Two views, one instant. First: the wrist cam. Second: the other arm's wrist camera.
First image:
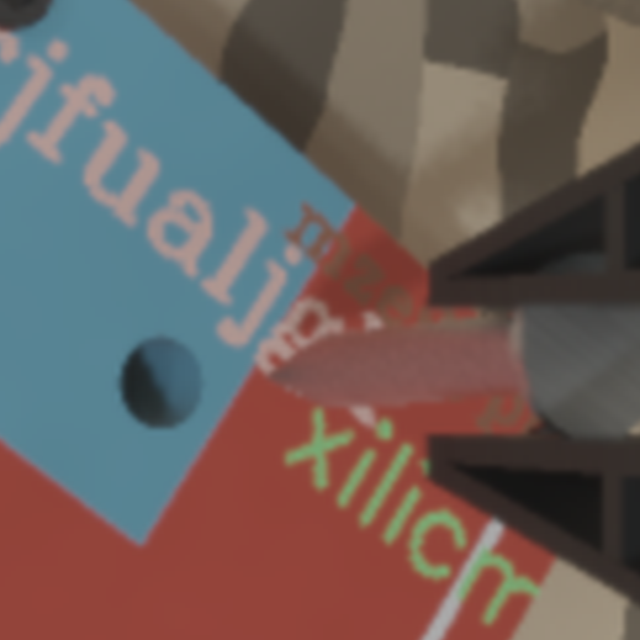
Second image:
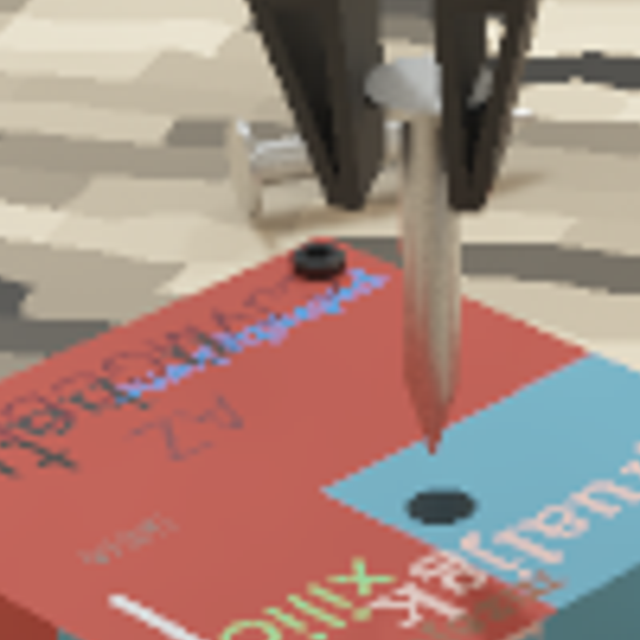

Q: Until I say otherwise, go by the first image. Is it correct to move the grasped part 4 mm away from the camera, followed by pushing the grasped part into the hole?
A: Not yet. That move goes the wrong way. Tilt the grasped part's rear end 2.5 degrees down in the image, pivoting on its tip. Move the grasped part 4 mm toward the camera. Then slide it straight in.

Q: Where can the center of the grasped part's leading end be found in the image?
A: [272, 376]

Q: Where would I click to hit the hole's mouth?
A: [161, 383]

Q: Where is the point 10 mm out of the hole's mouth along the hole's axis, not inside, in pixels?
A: [232, 382]

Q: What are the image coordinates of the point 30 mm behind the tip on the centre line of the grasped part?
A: [538, 352]

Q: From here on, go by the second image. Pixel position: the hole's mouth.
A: [440, 506]

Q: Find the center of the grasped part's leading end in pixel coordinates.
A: [432, 451]

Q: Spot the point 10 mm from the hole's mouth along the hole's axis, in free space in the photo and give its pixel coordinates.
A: [435, 409]

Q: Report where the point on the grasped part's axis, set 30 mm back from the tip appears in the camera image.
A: [429, 143]

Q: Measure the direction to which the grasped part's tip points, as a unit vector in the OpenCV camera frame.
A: [-0.01, 0.84, 0.54]

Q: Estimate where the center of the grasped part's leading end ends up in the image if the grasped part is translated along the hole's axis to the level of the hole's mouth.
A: [437, 530]

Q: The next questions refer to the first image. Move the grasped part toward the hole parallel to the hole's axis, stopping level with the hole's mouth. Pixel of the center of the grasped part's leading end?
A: [213, 377]

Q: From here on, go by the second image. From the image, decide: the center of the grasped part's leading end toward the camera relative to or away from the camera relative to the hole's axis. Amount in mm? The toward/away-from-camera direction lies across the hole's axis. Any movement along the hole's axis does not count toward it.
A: toward, 4 mm
